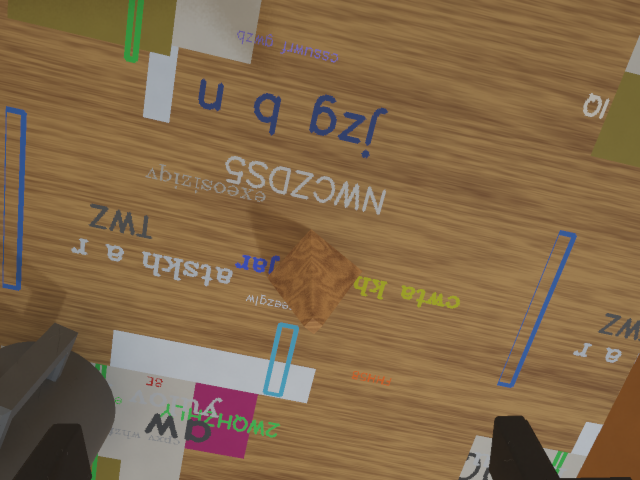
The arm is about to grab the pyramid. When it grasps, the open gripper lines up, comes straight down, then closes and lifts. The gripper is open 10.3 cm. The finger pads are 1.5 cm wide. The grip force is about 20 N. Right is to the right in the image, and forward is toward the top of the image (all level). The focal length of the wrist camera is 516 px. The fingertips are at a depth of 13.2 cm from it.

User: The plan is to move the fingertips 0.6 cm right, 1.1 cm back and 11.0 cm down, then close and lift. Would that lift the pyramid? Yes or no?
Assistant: Yes

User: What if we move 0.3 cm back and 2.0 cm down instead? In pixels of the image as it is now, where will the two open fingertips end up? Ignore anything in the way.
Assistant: [119, 408] and [469, 401]
